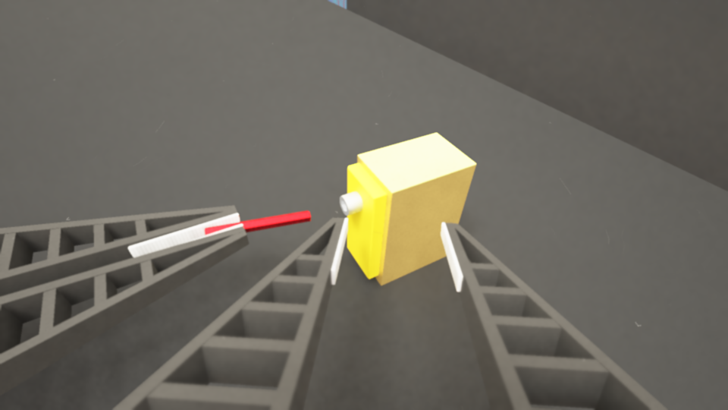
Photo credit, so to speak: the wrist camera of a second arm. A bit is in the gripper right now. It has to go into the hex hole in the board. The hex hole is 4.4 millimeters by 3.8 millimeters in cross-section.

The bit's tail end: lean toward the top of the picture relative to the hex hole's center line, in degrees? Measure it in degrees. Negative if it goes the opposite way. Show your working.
Leading end at (309, 215)
30 mm back along its center line: (217, 231)
If it were straight, that would be at (220, 245)
The difference has a component of 14.6 px toward the top of the picture
At about 3.18 px/mm, that's 14.6 / 3.18 = 4.6 mm
Its tail end leans asin(4.6 / 30) = 9° that way, so its leading end points toward the bottom of the picture
Answer: 9

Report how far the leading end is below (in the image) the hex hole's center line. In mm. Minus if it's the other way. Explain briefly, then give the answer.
Leading end at (309, 215), hex hole at (344, 205)
Gap along the axis ≈ 13.3 mm
Pushed straight in, it lands at (344, 204)
Its miss has a component of 1.6 px toward the top of the picture
Scale that way ≈ 2.77 px/mm
Offset = 1.6 / 2.77 = 0.6 mm
Answer: -0.6

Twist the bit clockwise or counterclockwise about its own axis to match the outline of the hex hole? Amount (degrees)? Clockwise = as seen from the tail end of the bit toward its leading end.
Unclear from this view: probably between 36 degrees clockwise and 5 degrees counterclockwise. A closer look or another angle would help.

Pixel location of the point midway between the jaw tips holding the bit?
(241, 224)

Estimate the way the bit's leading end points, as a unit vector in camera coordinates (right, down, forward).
[0.92, -0.15, 0.37]

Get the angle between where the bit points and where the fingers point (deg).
9 degrees

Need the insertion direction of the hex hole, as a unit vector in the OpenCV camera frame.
[0.87, -0.30, 0.39]

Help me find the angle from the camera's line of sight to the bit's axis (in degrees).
78 degrees

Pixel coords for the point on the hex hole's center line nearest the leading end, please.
(309, 217)
